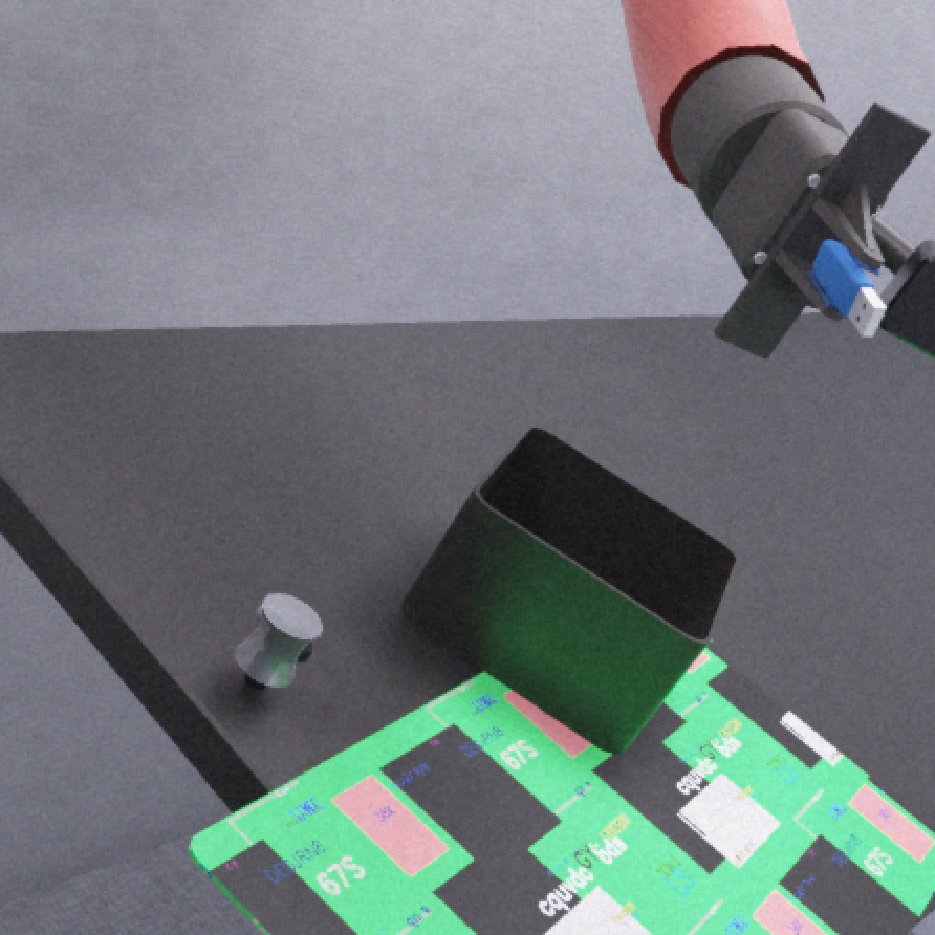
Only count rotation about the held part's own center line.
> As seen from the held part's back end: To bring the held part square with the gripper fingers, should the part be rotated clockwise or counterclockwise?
counterclockwise
